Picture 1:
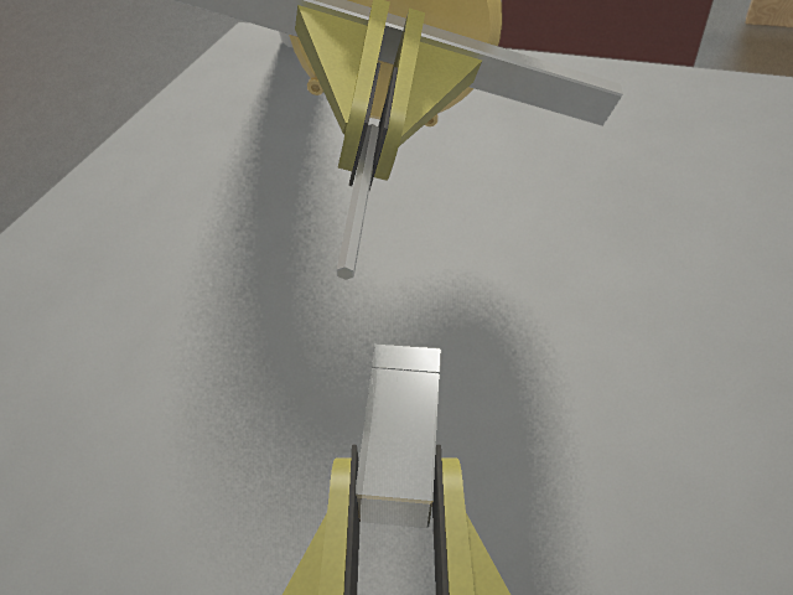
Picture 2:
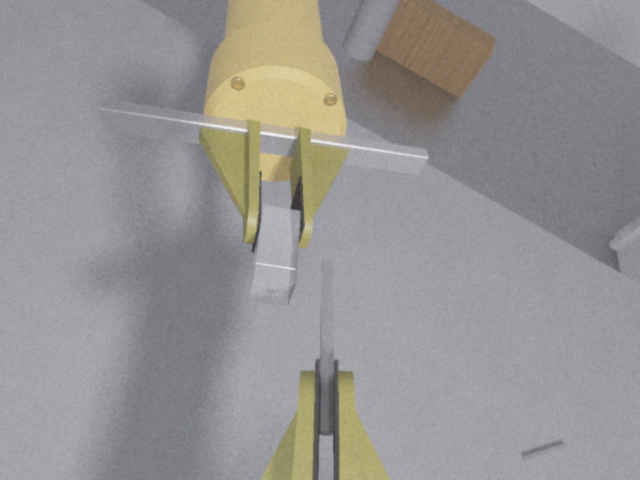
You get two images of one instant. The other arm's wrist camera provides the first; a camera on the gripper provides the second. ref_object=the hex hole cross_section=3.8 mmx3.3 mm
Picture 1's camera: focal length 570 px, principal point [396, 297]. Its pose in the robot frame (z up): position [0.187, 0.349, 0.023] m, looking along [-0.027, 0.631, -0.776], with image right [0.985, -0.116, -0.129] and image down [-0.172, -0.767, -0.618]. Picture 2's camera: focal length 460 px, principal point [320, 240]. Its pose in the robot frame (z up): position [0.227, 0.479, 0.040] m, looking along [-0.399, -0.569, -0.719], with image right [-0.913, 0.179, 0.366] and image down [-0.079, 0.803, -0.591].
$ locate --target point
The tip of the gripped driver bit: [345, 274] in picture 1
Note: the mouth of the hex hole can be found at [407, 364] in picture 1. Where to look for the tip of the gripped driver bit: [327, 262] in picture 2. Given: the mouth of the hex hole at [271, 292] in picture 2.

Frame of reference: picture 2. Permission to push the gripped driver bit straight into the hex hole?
No. Move the gripped driver bit 15 mm left and 21 mm to the far side. Then guide it straight in.

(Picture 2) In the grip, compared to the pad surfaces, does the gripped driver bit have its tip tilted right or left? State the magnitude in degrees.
0 degrees

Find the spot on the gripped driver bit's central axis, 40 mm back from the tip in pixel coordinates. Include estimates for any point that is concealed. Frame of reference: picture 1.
[371, 137]

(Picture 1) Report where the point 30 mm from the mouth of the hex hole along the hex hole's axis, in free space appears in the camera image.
[417, 254]

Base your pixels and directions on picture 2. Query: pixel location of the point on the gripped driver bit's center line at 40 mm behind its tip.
[326, 419]

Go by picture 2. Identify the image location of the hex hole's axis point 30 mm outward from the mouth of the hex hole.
[261, 391]

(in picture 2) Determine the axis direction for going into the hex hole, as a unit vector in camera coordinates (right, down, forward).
[0.02, -0.78, 0.63]

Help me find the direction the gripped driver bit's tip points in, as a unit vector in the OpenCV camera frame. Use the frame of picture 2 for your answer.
[0.01, -0.79, 0.61]

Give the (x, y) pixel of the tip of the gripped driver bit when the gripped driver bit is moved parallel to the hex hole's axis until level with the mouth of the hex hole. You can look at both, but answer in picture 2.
[327, 254]

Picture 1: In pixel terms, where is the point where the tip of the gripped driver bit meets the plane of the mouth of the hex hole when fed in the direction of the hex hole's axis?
[342, 286]
